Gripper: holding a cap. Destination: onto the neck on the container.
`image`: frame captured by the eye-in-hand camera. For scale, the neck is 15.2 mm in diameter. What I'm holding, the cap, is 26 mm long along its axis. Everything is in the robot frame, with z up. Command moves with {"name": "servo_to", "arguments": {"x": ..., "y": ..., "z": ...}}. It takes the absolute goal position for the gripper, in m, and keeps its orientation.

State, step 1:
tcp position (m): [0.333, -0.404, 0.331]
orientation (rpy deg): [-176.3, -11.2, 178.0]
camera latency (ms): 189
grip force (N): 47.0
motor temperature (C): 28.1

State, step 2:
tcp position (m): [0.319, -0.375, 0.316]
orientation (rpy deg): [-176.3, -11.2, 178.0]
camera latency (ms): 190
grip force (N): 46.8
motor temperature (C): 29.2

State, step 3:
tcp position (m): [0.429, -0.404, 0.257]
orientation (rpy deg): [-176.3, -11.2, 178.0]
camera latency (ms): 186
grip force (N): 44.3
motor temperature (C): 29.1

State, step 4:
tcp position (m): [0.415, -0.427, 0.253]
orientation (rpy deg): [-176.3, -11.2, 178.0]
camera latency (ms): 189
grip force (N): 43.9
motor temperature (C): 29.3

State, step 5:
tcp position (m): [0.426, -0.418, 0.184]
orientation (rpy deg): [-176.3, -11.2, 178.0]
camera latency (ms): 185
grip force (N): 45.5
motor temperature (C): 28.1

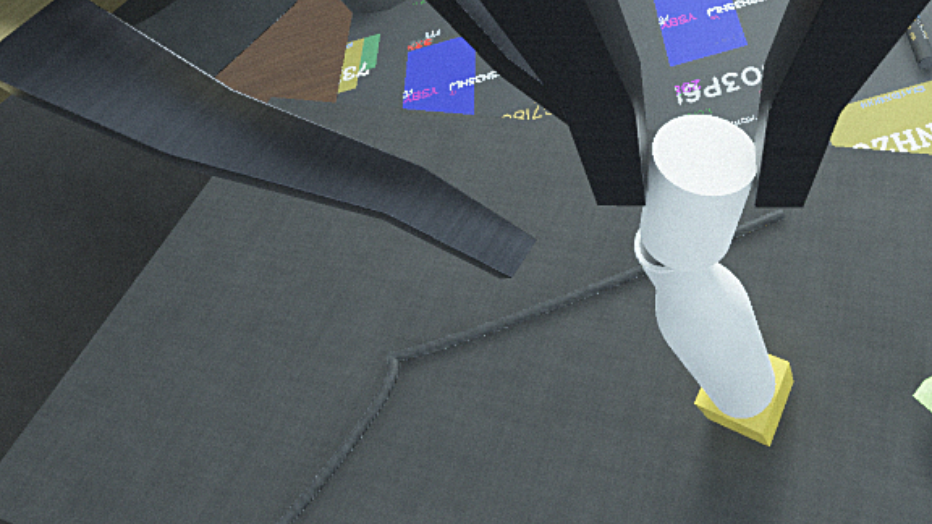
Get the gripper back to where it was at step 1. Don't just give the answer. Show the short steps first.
Now at [0.426, -0.418, 0.184]
Move by [-0.093, 0.014, 0.147]
x: 0.426 - 0.093 = 0.333
y: -0.418 + 0.014 = -0.404
z: 0.184 + 0.147 = 0.331
Final answer: {"name": "servo_to", "arguments": {"x": 0.333, "y": -0.404, "z": 0.331}}

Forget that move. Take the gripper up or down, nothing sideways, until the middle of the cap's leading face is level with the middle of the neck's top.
{"name": "servo_to", "arguments": {"x": 0.426, "y": -0.418, "z": 0.180}}

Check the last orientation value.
[-176.3, -11.2, 178.0]
